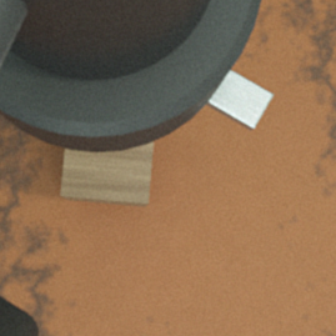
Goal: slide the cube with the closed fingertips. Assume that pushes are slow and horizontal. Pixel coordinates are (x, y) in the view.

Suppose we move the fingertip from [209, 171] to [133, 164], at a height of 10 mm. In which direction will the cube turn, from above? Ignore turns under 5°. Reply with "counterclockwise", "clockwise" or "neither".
neither
